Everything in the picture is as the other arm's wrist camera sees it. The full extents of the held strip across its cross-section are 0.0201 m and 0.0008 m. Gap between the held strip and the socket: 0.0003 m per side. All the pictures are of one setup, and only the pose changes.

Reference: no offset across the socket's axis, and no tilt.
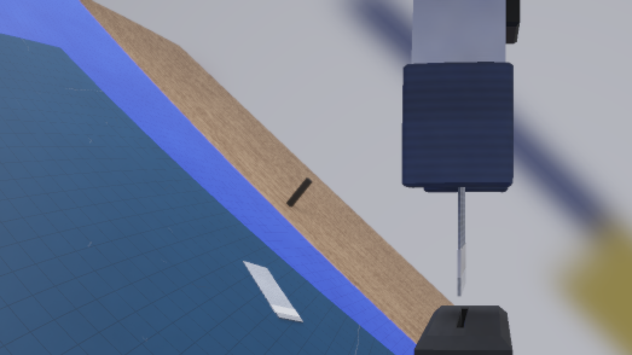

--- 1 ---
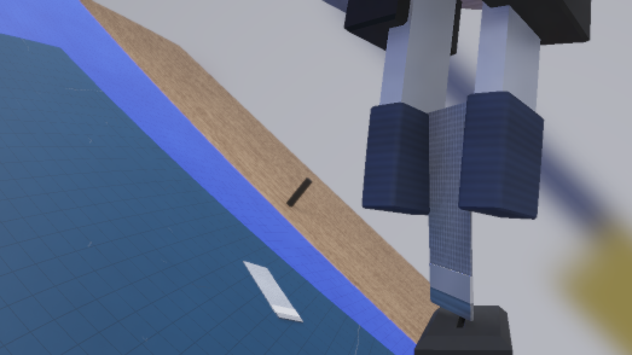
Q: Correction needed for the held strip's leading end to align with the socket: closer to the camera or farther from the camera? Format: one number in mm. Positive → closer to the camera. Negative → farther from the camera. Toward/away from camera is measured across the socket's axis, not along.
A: 0.7
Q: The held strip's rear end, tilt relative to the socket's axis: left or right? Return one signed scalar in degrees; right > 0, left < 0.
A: -1
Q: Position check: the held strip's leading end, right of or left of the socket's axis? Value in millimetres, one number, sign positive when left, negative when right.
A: 2.8
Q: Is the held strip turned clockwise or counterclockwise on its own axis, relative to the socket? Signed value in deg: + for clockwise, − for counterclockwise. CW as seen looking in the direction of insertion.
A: -33
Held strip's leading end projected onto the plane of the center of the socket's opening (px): [450, 316]

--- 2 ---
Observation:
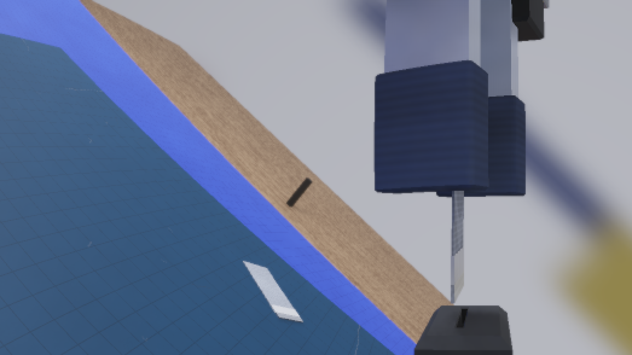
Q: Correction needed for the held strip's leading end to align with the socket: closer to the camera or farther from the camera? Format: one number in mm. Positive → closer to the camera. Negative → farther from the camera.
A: -1.5
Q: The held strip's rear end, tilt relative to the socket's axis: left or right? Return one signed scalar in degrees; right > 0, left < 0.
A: 1
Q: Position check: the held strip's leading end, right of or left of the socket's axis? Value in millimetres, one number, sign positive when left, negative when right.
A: 1.0
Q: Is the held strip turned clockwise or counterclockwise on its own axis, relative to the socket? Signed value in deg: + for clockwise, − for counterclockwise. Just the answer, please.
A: 2
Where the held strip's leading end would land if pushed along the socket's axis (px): [458, 318]

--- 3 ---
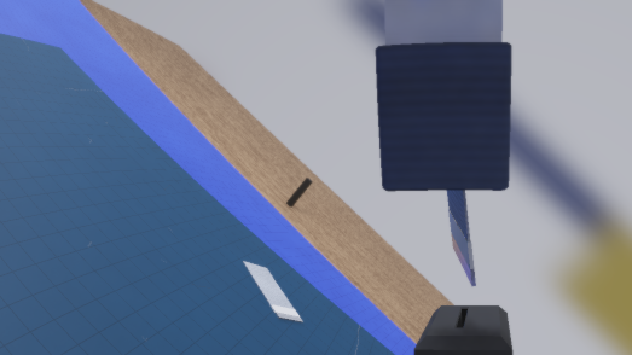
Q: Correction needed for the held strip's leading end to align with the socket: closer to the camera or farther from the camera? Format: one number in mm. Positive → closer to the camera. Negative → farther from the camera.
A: -4.4
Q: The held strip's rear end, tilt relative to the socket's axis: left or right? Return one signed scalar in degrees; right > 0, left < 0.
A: -6
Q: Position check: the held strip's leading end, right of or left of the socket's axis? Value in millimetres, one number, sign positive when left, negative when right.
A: -0.4
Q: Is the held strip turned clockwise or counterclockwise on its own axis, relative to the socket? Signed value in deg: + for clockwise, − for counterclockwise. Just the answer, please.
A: -15
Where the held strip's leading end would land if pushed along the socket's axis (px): [463, 320]

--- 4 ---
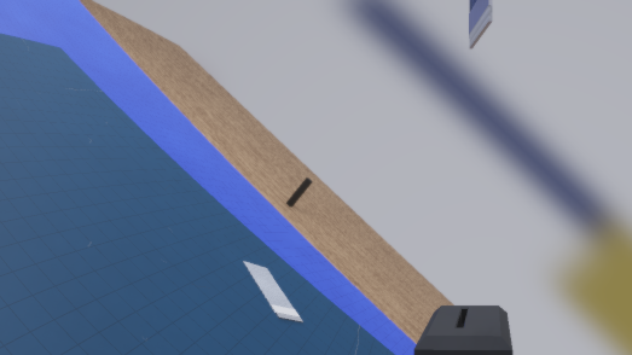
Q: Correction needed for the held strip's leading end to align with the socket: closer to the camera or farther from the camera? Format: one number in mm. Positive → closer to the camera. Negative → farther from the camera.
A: 0.2
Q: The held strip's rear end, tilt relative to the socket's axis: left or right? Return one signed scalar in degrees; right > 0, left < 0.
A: -1
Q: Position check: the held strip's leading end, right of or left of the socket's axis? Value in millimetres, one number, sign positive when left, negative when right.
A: -3.9
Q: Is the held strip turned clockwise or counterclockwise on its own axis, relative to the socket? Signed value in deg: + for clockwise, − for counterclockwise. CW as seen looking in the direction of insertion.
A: -14
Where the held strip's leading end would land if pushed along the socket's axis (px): [478, 316]

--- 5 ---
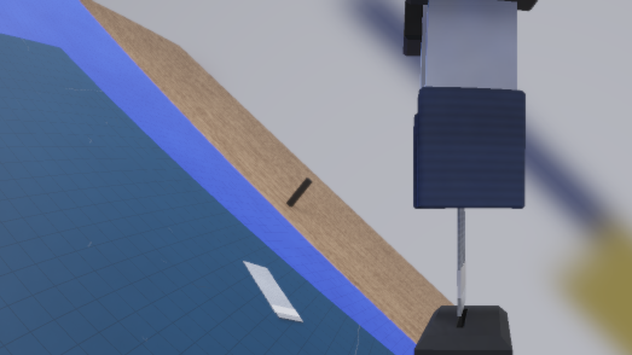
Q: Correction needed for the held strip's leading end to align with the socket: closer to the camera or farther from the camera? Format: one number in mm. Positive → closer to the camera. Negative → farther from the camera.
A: 0.1
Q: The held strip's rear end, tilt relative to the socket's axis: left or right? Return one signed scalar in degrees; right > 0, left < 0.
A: 0
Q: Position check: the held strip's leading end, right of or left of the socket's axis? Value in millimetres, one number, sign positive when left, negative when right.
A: 0.1
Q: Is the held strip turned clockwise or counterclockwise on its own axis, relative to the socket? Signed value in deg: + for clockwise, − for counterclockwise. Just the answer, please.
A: 0
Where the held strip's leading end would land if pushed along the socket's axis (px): [462, 316]

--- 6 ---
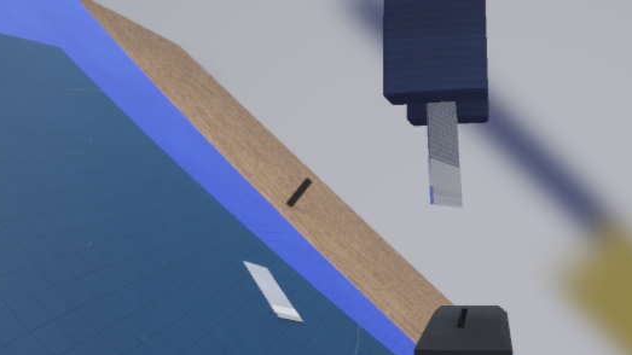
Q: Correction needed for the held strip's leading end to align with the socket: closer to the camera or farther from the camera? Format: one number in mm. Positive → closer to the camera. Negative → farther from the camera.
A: 2.9
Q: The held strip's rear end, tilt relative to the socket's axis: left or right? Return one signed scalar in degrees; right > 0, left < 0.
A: -3
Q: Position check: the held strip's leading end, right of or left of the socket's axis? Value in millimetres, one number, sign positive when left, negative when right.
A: 3.2
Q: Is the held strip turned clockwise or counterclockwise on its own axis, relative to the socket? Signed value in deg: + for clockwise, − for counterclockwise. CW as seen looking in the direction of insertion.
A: 14
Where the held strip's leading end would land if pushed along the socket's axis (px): [448, 314]

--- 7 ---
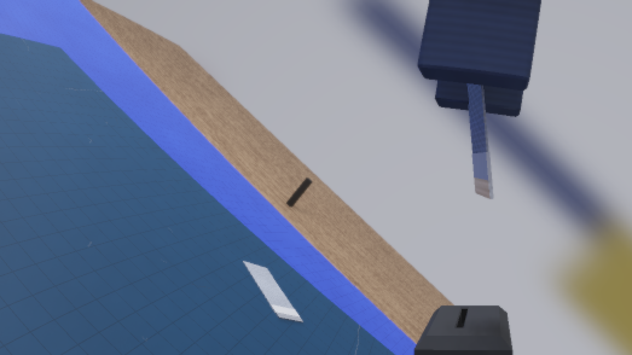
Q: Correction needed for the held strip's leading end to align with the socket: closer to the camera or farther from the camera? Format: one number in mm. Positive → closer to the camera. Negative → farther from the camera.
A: 1.0
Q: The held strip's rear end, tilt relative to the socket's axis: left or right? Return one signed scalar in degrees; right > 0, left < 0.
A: -5
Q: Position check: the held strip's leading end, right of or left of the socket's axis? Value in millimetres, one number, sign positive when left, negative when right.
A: -5.0
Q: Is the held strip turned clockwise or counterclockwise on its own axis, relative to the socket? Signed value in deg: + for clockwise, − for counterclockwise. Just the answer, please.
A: -10
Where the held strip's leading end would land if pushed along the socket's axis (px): [483, 315]
